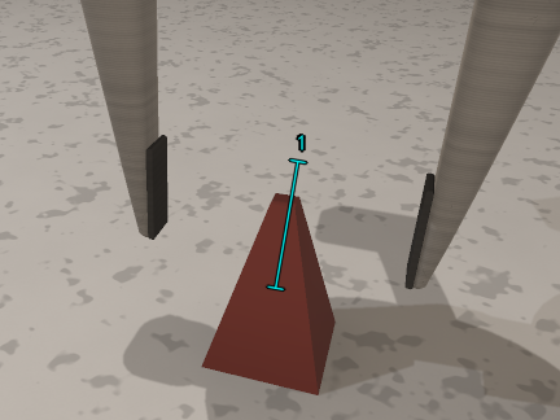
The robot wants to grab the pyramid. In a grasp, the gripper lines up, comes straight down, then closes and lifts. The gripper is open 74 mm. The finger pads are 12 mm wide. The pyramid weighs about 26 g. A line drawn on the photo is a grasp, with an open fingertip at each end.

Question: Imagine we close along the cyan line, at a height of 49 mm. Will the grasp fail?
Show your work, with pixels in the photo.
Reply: Open fingertips: (275, 288) and (297, 161)
Way in: clear.
The fingers overlap it by 4 mm from their tips.
Width at the pads: 9 mm
Once gripped, the pads press on it about 15° from head-on.
Weight: about 26 g
Center of mass: (275, 303), 0 mm horizontally from the middle of where it's gripped
The pads can hold that.
Answer: No
